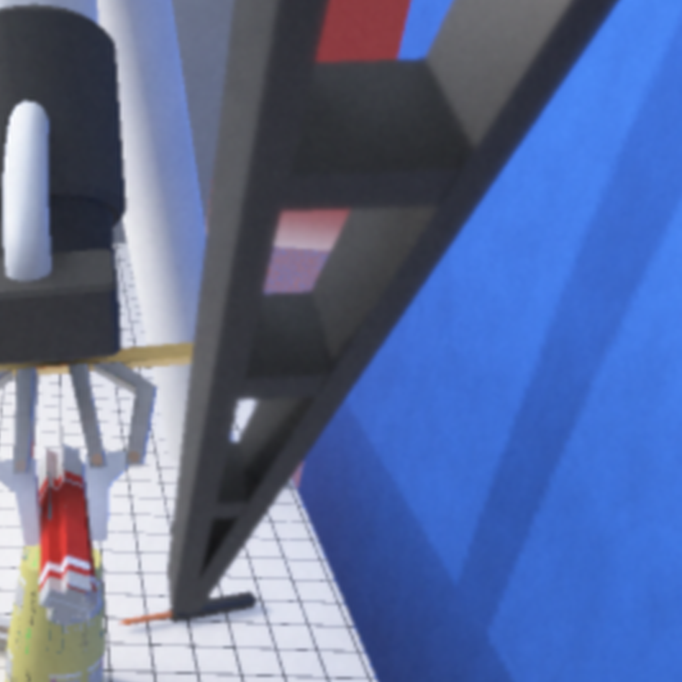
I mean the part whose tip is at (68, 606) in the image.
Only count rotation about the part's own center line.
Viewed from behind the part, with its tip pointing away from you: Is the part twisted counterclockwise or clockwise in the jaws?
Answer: Counterclockwise

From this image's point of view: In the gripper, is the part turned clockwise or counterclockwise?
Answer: Clockwise

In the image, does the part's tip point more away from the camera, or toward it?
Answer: Toward

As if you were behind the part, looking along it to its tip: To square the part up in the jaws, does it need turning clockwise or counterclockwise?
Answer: Clockwise
